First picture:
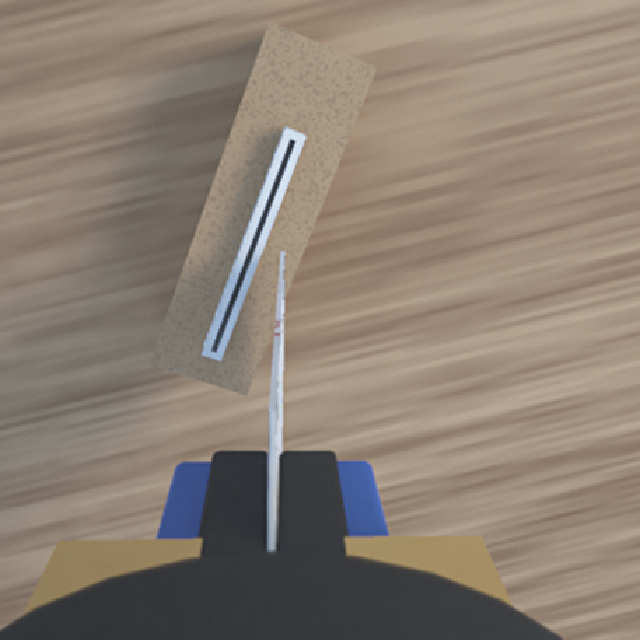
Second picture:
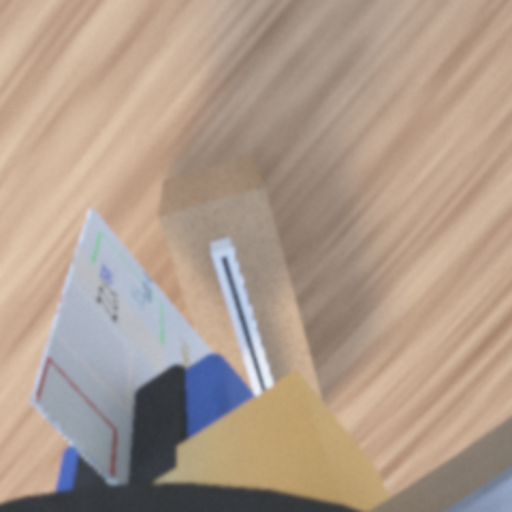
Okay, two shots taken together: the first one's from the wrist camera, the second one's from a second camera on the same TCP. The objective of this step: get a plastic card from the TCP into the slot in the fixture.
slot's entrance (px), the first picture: (251, 250)
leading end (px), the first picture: (281, 358)
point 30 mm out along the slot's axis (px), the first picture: (250, 285)
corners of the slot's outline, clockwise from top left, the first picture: (288, 142), (295, 144), (217, 349), (211, 347)
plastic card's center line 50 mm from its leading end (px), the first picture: (277, 461)
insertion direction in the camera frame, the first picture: [-0.08, -0.30, 0.95]
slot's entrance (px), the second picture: (253, 356)
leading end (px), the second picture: (163, 296)
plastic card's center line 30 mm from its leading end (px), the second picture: (165, 353)
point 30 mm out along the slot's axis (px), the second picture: (265, 421)
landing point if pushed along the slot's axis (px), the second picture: (164, 292)
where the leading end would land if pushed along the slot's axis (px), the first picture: (281, 355)
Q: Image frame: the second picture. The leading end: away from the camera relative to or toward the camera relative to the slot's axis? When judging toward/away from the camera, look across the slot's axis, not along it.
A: toward
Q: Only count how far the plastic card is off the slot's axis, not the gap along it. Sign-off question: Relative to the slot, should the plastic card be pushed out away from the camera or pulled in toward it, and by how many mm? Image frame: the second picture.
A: Out away from the camera, 18.4 mm
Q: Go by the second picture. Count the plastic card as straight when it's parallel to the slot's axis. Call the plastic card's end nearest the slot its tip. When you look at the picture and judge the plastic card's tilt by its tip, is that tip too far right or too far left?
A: The tip is too far left.
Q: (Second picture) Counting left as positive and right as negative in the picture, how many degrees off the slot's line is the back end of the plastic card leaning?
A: -3°
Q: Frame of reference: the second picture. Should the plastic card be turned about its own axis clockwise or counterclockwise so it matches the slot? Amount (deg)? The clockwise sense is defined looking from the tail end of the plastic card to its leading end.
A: clockwise, 20°
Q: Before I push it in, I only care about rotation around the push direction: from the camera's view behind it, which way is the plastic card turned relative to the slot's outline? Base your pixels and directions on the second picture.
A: Counterclockwise
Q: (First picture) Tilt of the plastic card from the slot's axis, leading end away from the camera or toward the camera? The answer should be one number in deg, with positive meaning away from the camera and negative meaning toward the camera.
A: +1
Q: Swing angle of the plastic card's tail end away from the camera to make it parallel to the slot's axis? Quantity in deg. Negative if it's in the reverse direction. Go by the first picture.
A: +1
